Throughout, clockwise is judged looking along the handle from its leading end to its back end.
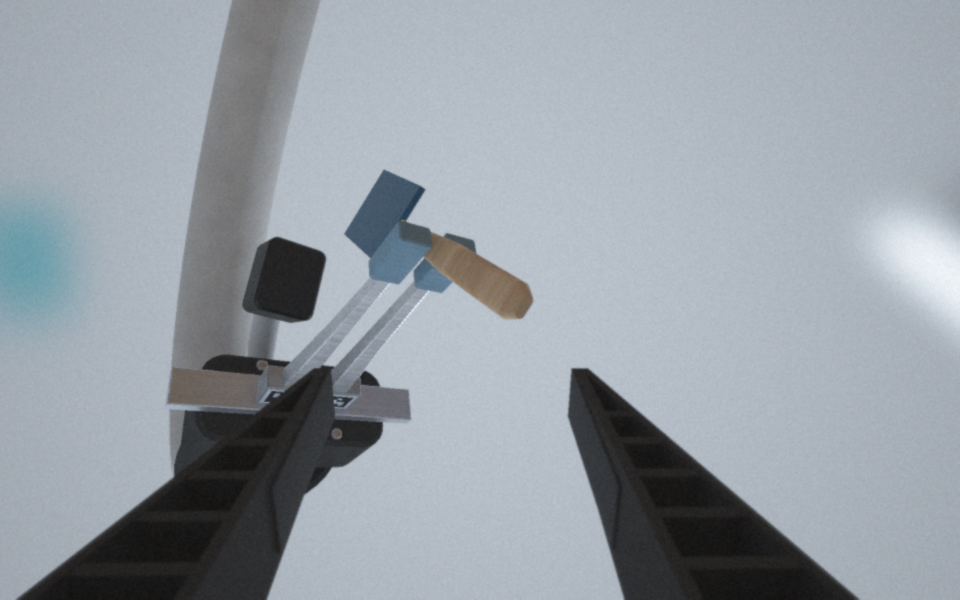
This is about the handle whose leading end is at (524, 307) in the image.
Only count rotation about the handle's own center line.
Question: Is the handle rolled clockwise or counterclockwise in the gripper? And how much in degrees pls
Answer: clockwise, 16 degrees
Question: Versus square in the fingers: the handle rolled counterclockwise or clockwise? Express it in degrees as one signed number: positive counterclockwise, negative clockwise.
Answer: -16
